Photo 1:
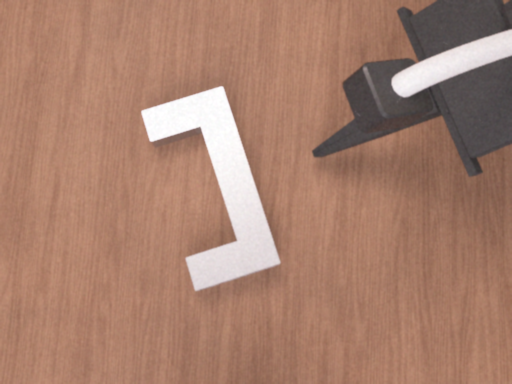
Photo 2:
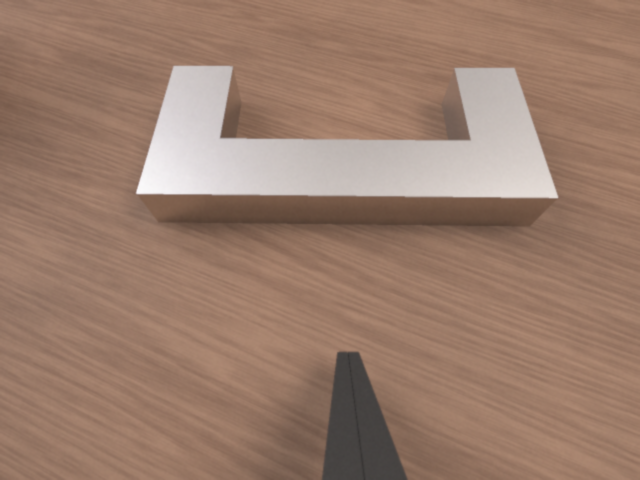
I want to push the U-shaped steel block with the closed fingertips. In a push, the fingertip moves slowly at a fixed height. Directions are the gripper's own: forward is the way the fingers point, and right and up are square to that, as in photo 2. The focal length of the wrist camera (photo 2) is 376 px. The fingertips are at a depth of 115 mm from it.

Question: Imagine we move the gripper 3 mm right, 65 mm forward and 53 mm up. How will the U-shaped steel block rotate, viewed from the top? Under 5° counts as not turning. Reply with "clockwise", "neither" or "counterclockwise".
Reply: neither
